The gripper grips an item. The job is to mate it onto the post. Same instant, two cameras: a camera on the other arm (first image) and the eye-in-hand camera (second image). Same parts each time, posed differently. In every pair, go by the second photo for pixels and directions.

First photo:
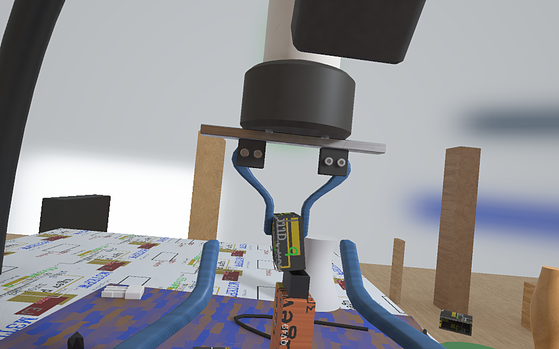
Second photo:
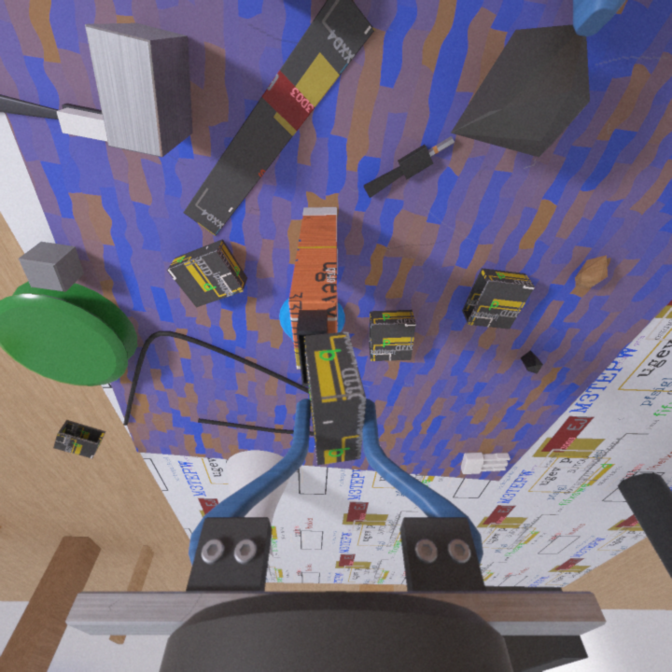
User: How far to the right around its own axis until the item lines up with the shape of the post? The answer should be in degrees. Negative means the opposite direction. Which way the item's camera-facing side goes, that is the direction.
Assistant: -0.7

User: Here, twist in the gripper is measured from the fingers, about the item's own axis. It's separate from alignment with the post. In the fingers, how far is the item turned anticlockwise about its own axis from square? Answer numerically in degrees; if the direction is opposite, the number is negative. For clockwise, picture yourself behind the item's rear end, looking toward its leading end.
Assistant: 0.0

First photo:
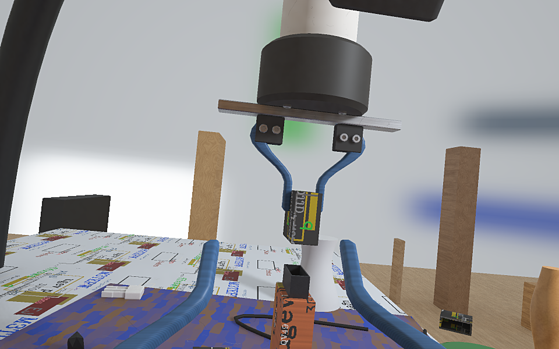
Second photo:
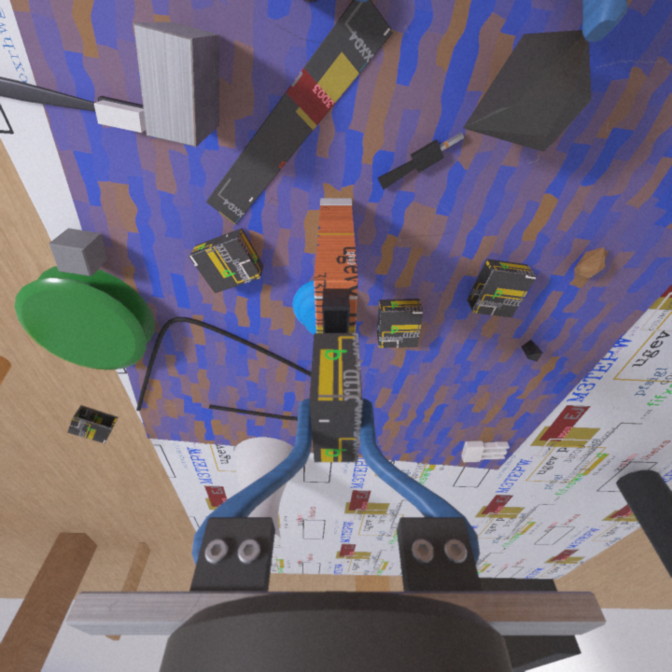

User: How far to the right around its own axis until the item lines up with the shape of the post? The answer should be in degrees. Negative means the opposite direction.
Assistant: 0.0

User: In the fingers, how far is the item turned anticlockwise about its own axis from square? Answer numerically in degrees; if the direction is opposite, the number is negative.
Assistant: 0.0

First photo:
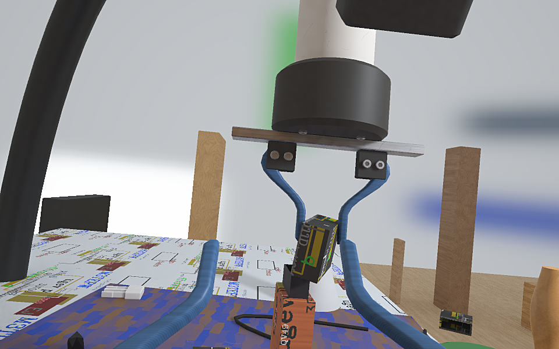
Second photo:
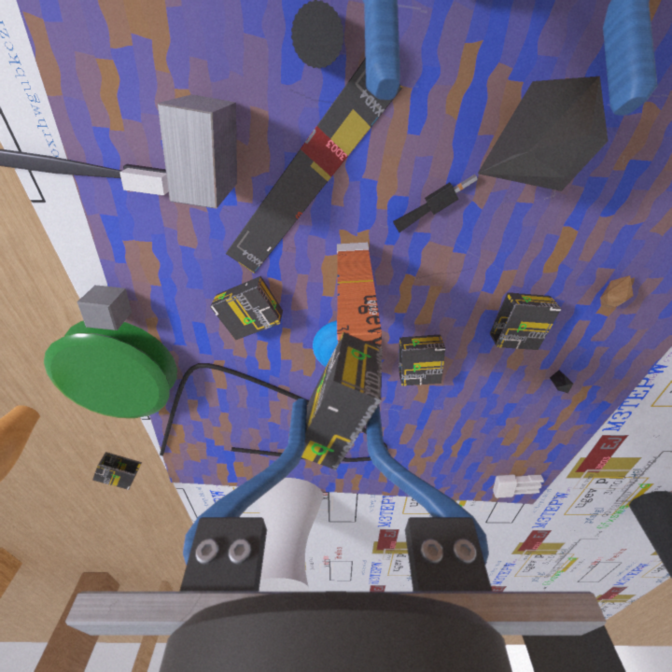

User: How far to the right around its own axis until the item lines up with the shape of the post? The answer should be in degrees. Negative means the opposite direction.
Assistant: -25.9

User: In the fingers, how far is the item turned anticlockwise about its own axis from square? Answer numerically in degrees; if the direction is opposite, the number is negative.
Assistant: -22.8

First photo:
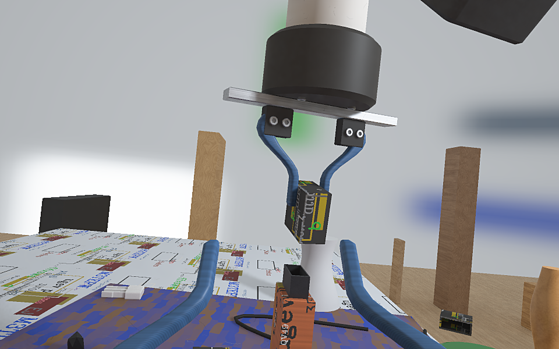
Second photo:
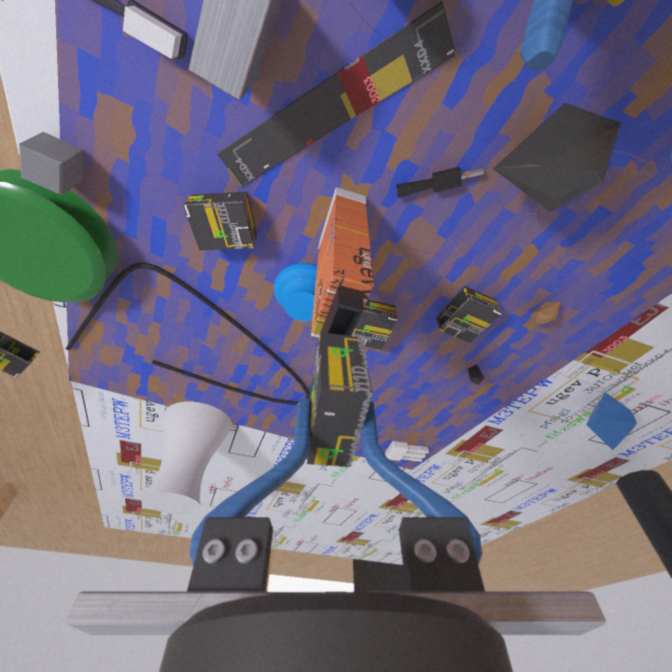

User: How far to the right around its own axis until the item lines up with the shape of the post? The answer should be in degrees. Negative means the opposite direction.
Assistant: +7.4

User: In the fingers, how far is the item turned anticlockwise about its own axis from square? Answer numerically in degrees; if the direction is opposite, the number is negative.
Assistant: -9.5

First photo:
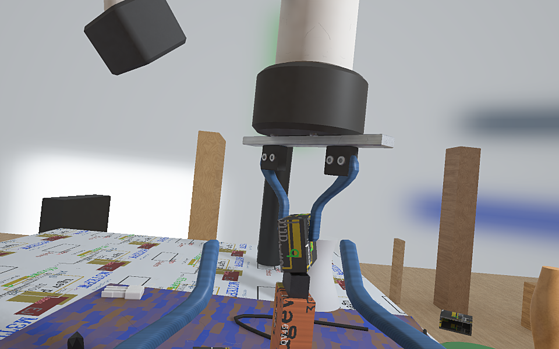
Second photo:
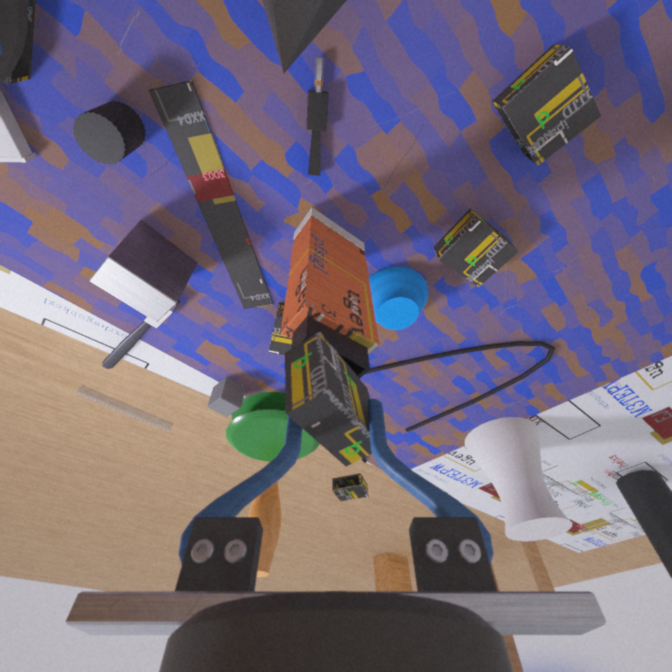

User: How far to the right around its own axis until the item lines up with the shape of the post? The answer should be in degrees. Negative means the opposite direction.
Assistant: -22.0

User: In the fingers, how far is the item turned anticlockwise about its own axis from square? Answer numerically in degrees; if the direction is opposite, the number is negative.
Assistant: +32.3

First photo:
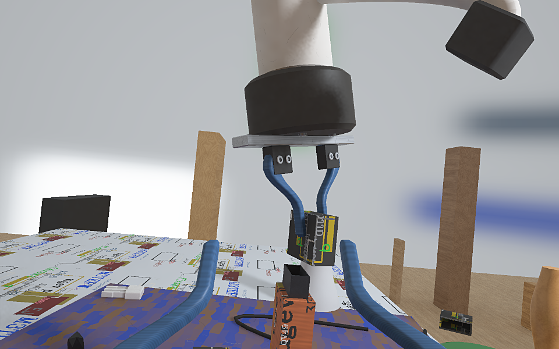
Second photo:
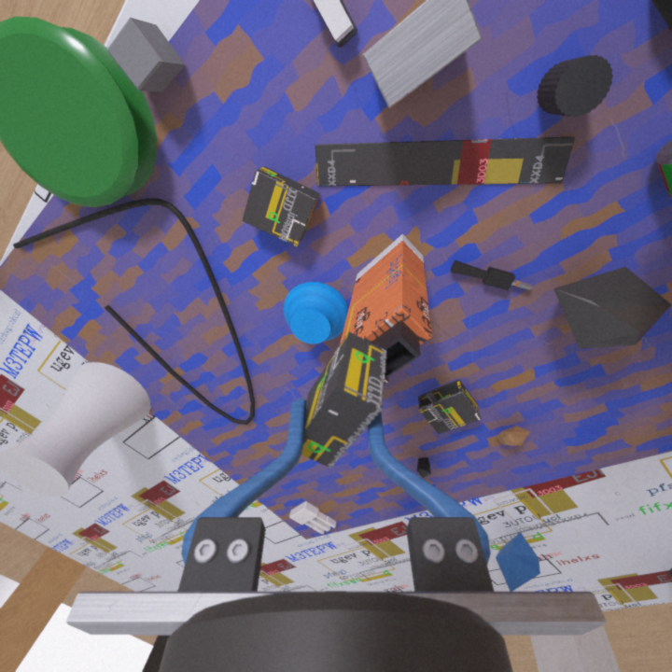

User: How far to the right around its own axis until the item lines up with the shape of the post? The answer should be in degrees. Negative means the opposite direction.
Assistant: +16.7

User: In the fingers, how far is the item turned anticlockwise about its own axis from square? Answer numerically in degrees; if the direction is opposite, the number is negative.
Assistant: -26.9
